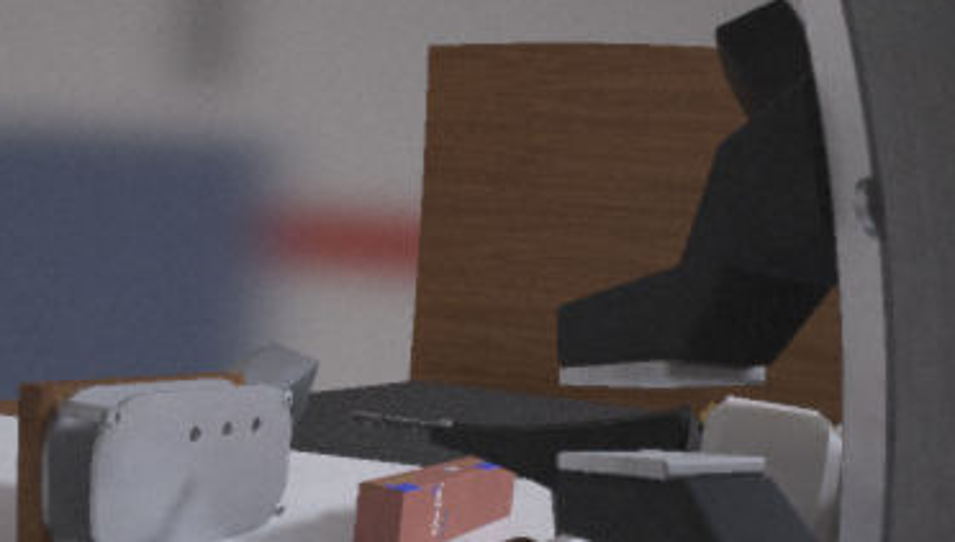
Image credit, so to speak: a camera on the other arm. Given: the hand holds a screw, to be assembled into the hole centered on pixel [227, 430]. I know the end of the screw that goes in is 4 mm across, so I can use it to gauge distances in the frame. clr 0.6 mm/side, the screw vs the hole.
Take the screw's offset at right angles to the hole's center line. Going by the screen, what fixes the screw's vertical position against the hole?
Bring it lower
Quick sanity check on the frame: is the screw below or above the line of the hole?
Above
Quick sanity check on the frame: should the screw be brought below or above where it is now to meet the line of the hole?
Below
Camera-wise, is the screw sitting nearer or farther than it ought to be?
farther
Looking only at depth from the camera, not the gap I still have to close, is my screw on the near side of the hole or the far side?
It's on the far side.
